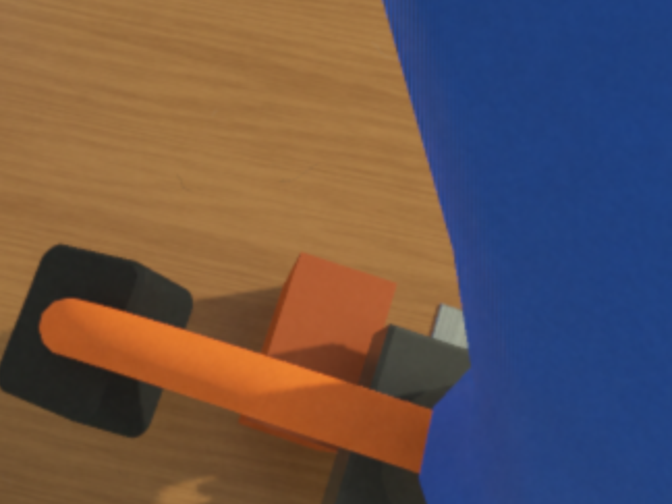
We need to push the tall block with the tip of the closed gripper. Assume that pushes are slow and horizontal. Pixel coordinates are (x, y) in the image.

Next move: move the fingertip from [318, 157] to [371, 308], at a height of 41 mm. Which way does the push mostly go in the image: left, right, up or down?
down

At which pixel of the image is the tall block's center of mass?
[310, 359]

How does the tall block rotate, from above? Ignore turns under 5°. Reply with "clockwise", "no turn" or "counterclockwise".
clockwise
